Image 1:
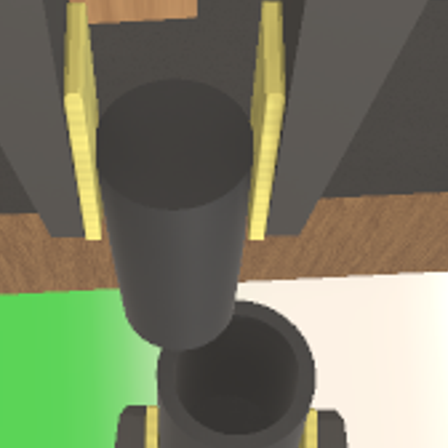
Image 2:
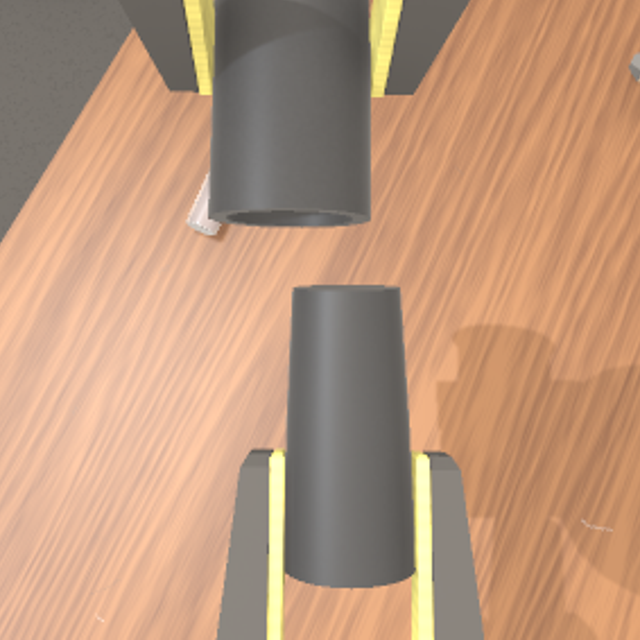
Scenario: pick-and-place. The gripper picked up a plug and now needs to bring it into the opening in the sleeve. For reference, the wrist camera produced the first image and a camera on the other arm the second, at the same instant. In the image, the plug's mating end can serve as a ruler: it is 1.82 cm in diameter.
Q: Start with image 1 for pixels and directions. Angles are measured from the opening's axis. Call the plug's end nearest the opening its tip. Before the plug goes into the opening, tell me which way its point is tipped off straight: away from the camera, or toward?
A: Toward
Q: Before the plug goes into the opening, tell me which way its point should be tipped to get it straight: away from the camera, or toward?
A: Away
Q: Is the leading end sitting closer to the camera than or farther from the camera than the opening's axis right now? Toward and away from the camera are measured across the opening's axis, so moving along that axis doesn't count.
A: farther
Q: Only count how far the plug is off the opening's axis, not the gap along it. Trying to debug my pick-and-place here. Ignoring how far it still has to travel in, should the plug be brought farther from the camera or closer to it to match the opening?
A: Closer
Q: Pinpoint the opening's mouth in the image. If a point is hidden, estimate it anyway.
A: (236, 373)
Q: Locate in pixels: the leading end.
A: (178, 300)
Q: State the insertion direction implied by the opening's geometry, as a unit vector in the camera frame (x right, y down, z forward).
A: [0.02, 0.44, 0.90]
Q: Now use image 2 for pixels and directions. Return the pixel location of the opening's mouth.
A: (289, 218)
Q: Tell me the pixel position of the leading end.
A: (346, 287)
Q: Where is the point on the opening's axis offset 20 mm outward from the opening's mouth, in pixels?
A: (287, 362)
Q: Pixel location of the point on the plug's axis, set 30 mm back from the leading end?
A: (348, 498)
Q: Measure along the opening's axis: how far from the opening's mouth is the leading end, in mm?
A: 9.2 mm
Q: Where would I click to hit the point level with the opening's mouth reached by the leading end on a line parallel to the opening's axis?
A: (346, 225)
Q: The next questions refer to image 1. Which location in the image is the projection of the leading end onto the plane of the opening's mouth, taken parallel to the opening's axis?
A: (178, 323)
